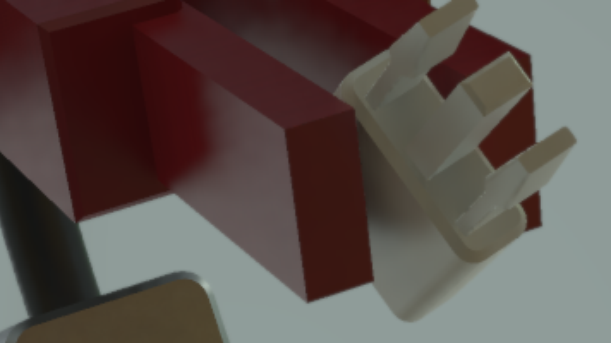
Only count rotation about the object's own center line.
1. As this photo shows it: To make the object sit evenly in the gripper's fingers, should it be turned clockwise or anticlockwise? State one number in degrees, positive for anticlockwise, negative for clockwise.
-15
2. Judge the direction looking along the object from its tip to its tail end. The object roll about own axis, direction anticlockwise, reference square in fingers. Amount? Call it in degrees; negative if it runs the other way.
+15
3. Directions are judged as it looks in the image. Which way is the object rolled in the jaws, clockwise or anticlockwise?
anticlockwise
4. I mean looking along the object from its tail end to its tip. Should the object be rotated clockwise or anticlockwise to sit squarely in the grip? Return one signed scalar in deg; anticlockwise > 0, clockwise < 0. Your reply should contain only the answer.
+15
